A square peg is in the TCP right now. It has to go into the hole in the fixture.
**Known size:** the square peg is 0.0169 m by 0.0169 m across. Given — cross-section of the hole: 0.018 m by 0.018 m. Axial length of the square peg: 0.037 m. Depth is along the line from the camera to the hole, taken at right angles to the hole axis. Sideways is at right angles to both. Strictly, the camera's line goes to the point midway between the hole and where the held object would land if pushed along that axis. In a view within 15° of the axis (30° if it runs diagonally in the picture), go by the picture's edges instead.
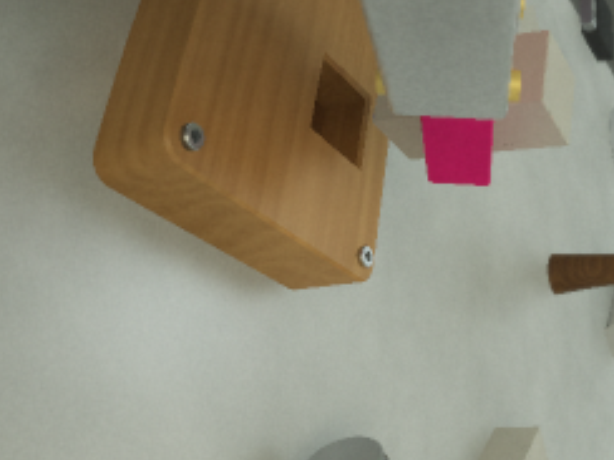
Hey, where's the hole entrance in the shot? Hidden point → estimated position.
(342, 111)
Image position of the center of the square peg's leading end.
(396, 108)
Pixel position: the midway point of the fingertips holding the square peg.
(465, 108)
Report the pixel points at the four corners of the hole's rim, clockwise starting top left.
(326, 56), (369, 98), (359, 165), (313, 126)
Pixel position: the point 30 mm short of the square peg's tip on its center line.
(528, 91)
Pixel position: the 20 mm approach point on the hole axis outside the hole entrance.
(423, 93)
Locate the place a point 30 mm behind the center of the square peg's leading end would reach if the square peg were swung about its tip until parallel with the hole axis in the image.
(527, 82)
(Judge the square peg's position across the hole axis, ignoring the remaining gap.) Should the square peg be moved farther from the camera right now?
No
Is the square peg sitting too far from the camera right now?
Yes
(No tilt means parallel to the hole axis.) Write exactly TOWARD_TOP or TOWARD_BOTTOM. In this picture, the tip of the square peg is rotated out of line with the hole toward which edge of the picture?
TOWARD_TOP
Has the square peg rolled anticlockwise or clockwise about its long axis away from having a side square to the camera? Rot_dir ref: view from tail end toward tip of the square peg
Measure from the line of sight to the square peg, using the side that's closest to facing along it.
Clockwise
